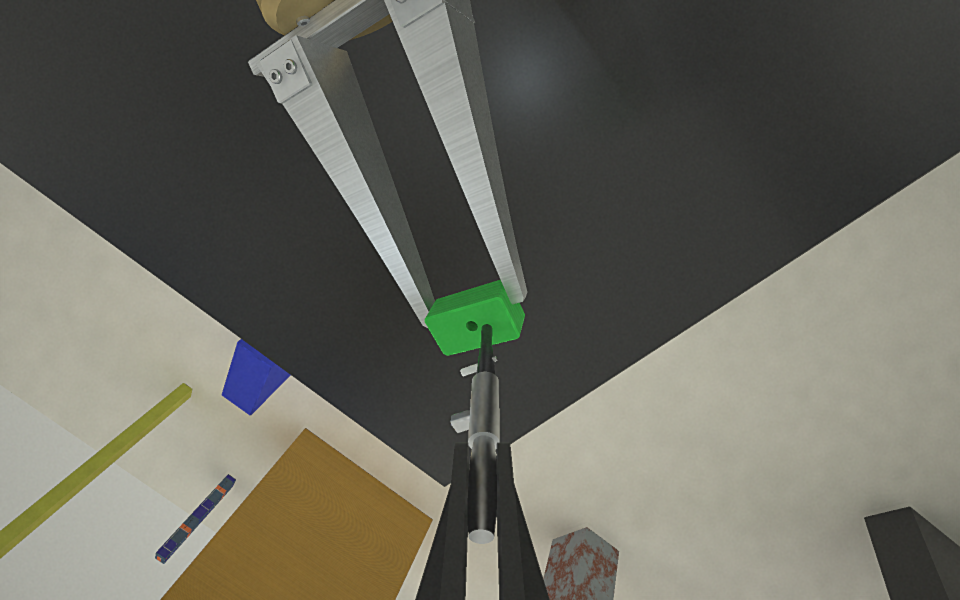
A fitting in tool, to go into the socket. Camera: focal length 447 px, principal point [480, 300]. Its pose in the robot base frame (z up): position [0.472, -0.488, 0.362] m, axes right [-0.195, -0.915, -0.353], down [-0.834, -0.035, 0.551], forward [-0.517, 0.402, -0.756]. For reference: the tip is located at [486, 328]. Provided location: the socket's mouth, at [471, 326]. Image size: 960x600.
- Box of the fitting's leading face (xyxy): [481, 323, 492, 332]
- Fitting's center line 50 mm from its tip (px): [484, 420]
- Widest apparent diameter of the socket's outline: 12 px
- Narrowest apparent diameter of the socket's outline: 10 px
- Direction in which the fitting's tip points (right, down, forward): [0.03, -0.54, 0.84]
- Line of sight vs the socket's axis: 38.1°
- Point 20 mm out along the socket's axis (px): [459, 355]
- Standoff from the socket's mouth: 0.6 mm
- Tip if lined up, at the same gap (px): [471, 326]
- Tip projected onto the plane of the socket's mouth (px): [487, 327]
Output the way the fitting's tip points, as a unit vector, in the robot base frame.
[0.01, 0.33, -0.94]
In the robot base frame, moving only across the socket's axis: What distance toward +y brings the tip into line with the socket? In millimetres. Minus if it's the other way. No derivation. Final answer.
6.5
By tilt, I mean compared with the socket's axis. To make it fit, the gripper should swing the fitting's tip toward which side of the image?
Right
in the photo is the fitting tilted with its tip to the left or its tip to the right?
left
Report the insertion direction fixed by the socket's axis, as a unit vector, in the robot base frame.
[-0.04, 0.14, -0.99]
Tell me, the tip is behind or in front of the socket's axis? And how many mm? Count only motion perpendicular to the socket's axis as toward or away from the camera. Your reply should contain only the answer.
In front, 2.4 mm
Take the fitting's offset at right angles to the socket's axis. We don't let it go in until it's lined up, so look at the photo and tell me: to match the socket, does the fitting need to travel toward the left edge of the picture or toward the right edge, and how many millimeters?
Toward the left edge, 6.1 mm
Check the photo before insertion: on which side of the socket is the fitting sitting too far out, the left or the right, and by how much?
The right, 6.1 mm
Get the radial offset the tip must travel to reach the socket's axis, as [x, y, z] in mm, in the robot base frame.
[0.9, 6.5, 0.9]
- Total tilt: 11.5°
